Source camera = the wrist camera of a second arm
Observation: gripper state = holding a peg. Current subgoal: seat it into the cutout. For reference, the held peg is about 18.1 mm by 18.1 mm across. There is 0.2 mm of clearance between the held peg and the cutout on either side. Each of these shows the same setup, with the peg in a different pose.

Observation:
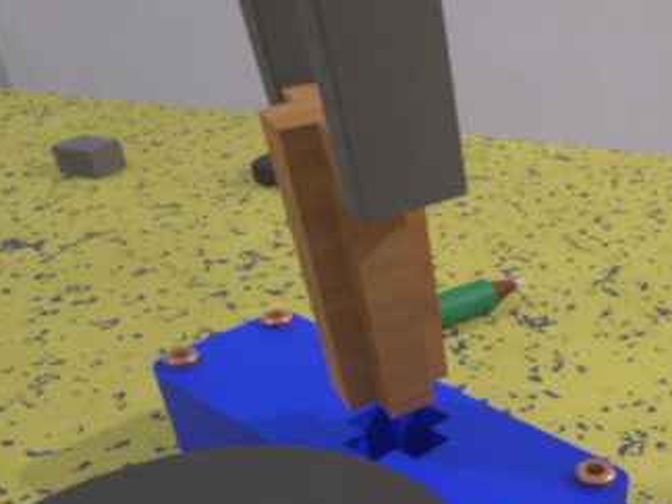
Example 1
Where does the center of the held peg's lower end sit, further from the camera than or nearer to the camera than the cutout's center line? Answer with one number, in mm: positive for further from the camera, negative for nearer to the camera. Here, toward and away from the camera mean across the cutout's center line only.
0.0
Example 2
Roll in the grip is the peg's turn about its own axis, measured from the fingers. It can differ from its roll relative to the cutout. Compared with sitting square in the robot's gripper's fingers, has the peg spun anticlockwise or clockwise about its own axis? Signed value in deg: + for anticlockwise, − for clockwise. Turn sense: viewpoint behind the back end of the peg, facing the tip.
-1
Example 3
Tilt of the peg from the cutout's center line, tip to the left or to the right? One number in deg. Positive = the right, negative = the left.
+3

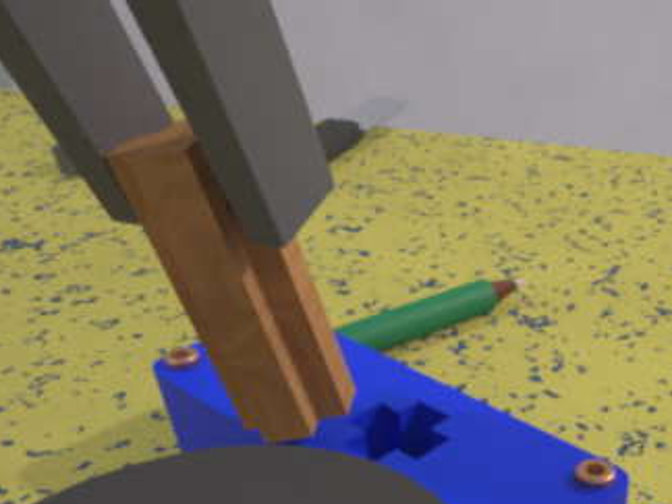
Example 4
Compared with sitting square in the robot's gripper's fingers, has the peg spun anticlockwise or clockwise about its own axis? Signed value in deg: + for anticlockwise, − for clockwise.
+22
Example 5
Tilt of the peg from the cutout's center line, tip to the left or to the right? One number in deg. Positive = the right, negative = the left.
+10

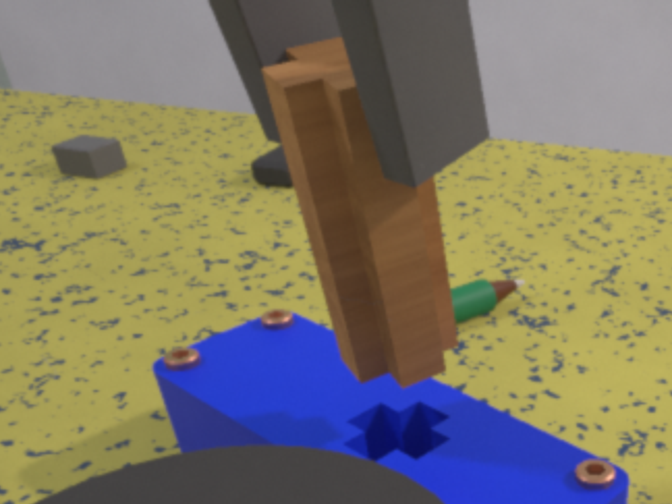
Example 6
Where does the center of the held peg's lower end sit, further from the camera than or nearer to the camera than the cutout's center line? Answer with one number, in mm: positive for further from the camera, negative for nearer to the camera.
+0.9
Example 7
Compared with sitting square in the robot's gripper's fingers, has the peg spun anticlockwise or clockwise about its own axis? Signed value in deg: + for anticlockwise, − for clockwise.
-18
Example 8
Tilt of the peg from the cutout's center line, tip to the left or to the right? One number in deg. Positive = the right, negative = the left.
+4

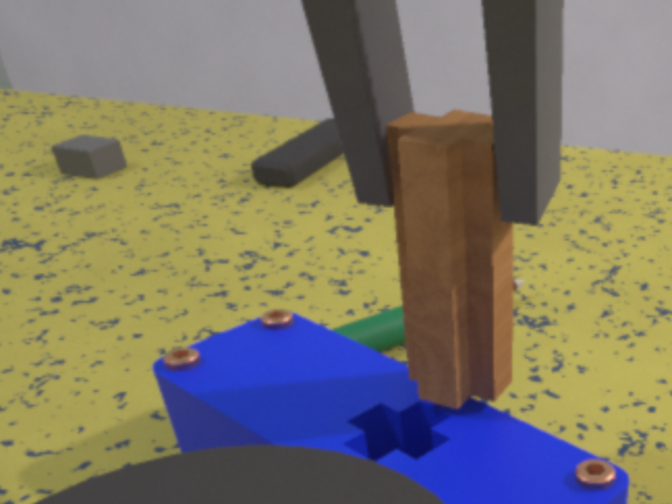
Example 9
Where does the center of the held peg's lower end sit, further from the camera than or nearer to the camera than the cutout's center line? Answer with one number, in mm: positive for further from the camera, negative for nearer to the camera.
+11.9
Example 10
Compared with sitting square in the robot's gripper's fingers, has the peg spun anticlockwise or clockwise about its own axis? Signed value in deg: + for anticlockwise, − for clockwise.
-7
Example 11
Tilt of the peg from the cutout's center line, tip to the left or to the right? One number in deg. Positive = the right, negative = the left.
-1

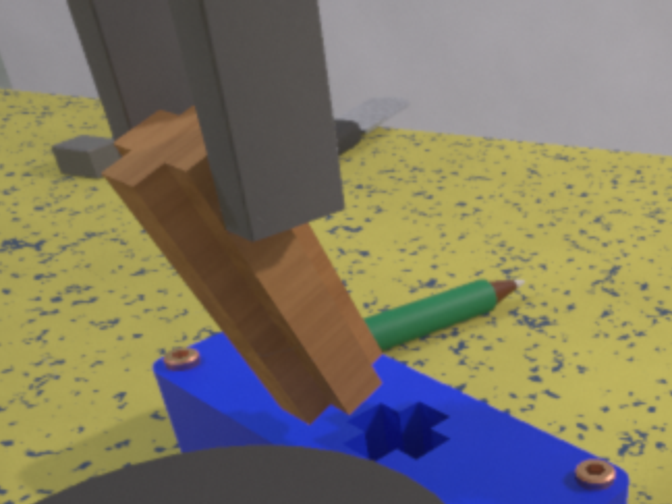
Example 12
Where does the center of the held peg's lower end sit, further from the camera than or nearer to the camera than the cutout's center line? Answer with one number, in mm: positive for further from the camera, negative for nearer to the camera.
+3.3
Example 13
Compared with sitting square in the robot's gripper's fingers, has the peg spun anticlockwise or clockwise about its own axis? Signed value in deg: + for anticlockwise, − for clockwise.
0
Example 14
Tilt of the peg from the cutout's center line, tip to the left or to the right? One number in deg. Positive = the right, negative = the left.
+17

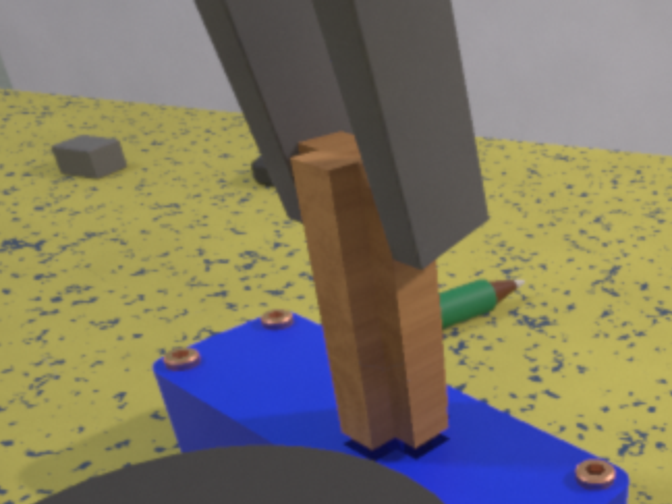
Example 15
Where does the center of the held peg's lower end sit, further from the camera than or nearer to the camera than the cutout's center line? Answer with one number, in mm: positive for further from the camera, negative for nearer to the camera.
0.0
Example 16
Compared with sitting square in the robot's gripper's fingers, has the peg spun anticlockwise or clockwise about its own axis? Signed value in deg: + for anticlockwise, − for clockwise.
0
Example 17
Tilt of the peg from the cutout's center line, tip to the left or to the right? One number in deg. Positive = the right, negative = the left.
0

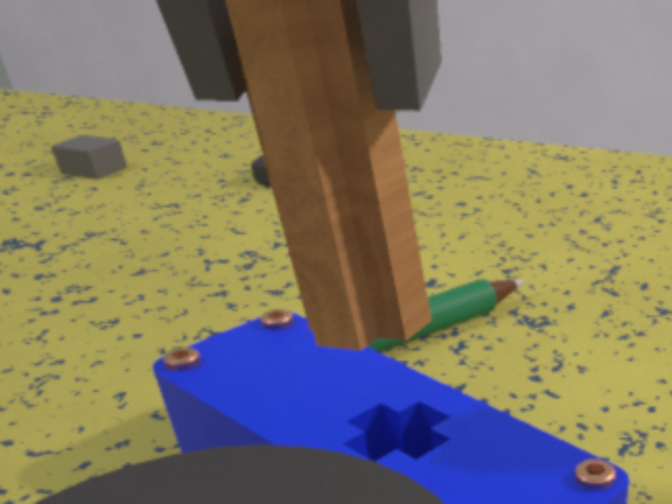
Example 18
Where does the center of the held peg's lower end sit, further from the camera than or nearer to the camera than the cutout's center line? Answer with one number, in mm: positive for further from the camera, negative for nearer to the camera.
-1.6
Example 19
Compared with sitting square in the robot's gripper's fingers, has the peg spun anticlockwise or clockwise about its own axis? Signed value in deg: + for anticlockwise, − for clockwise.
-16
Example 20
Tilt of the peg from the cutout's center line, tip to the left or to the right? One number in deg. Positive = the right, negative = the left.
+4

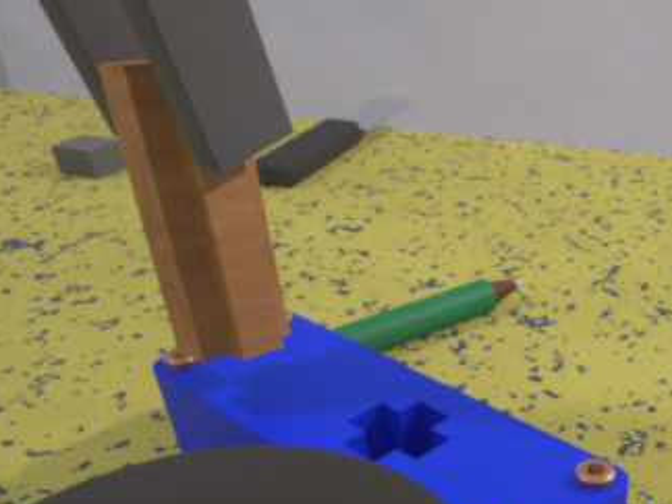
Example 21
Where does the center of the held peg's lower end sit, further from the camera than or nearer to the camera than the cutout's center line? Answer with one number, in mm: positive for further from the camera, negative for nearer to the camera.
+22.3
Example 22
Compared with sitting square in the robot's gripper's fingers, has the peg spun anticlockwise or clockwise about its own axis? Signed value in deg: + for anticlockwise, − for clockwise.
0
